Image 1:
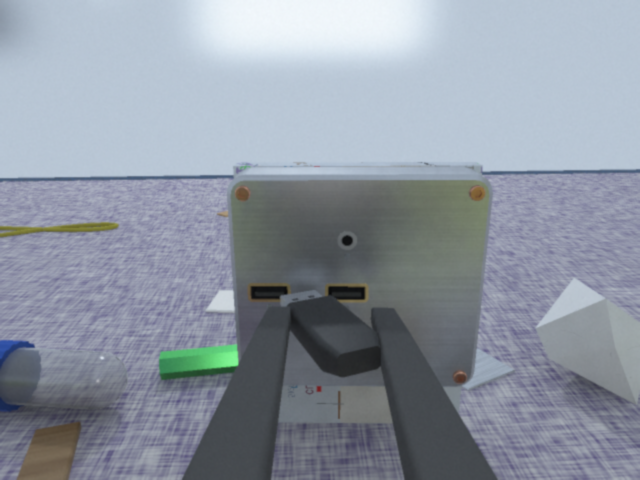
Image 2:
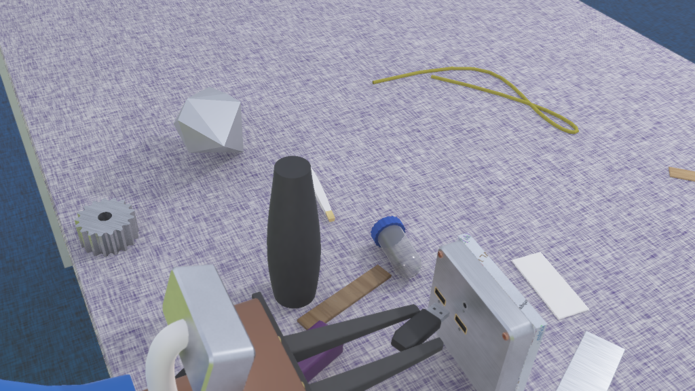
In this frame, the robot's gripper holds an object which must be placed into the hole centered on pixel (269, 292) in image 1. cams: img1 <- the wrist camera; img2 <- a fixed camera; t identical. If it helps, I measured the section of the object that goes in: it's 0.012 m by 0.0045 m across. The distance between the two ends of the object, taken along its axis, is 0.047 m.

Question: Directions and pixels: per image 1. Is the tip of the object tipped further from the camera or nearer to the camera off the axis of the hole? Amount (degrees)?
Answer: further, 11°
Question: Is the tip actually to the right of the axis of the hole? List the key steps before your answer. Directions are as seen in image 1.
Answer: Tip at [298, 299], hole at [269, 292]
Gap along the axis ≈ 4.4 mm
Pushed straight in, it lands at [299, 293]
Its miss has a component of 29.4 px to the right
Scale that way ≈ 3.02 px/mm
Offset = 29.4 / 3.02 = 9.7 mm
=> yes
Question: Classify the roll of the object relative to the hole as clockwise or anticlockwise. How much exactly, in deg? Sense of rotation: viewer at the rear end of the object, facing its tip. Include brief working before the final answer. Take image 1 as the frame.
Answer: Across its tip, its midline runs from [280, 302] to [315, 295]
Matched to the hole, that would run from [280, 301] to [315, 296]
So it's rolled about 2° anticlockwise
=> anticlockwise, 2°
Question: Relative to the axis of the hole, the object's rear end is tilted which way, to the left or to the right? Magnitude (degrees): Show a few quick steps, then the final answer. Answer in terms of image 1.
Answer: Tip at [298, 299]
30 mm back along its center line: [333, 334]
If it were straight, that would be at [290, 347]
The difference has a component of 38.9 px to the right
At about 3.77 px/mm, that's 38.9 / 3.77 = 10.3 mm
Its rear end leans asin(10.3 / 30) = 20° that way, so its tip points to the left
=> right, 20°
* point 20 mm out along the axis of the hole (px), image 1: [260, 320]
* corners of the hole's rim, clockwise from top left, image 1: [250, 285], [287, 285], [288, 299], [250, 299]
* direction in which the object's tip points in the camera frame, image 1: [-0.35, -0.20, 0.91]
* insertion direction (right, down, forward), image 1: [0.03, -0.31, 0.95]
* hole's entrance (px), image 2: [440, 296]
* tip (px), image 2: [442, 309]
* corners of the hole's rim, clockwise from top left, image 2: [435, 287], [445, 300], [444, 305], [434, 292]
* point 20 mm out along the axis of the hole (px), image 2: [414, 305]
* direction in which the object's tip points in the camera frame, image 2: [0.67, -0.39, 0.63]
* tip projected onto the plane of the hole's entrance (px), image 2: [447, 307]
